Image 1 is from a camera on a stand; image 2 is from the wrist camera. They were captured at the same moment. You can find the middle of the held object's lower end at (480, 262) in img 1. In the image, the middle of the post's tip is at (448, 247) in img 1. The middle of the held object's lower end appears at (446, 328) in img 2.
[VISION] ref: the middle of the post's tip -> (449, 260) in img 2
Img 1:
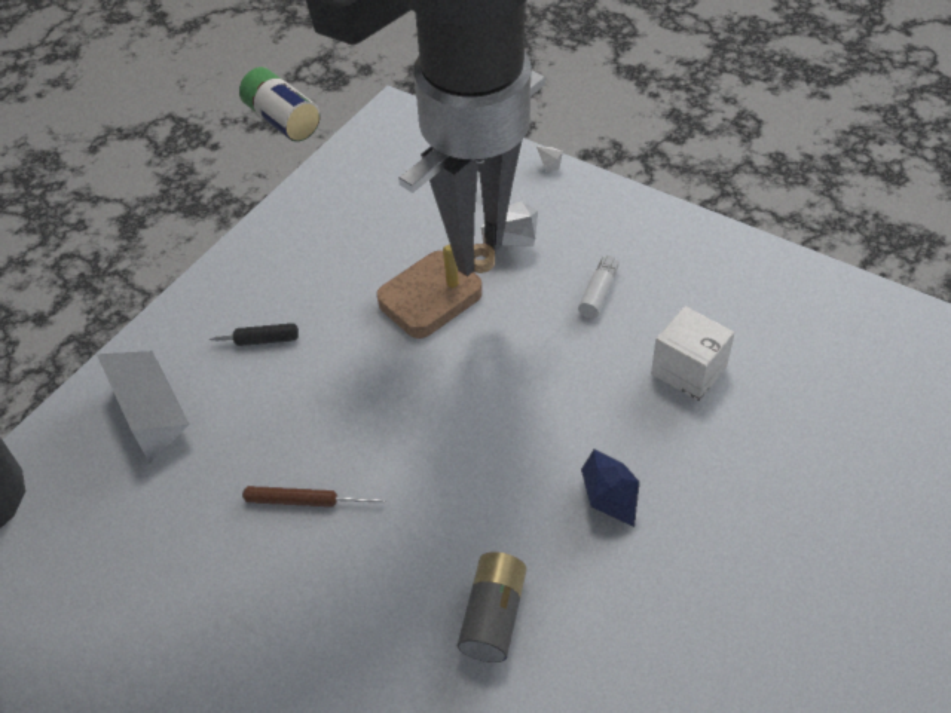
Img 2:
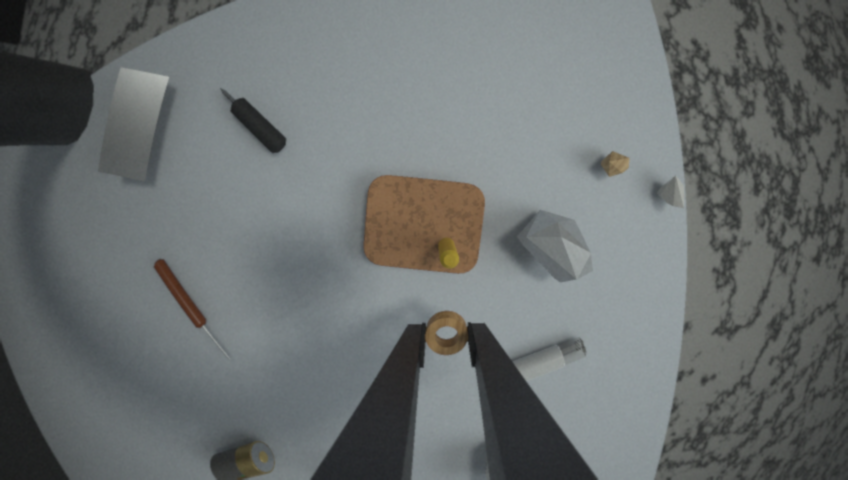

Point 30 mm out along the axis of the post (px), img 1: (445, 212)
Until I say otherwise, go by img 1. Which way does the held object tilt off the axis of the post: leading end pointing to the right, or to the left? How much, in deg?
Left, 1°
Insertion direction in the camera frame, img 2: [0.02, -0.17, 0.98]
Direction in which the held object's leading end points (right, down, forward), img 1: [0.03, 0.58, 0.82]
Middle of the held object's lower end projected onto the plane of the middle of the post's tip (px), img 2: (445, 322)
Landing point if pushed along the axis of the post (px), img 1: (481, 270)
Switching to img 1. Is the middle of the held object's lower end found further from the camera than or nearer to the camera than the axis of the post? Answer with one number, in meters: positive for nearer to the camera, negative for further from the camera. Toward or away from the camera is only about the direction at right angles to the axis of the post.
+0.0215
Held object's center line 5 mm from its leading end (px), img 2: (446, 334)
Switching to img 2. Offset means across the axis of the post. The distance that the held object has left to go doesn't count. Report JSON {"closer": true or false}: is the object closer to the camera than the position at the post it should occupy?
{"closer": false}
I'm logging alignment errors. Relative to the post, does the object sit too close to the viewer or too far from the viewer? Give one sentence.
It sits too far from the viewer.
